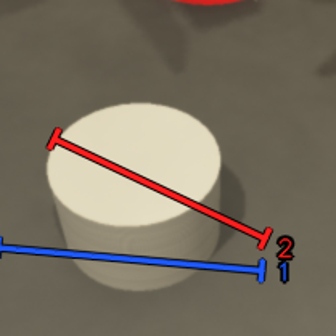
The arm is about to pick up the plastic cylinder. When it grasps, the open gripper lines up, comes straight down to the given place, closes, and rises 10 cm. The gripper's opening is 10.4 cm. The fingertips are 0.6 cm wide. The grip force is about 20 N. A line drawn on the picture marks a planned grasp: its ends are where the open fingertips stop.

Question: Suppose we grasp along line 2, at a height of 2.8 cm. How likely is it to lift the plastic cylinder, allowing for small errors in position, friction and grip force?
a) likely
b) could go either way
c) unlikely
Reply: a
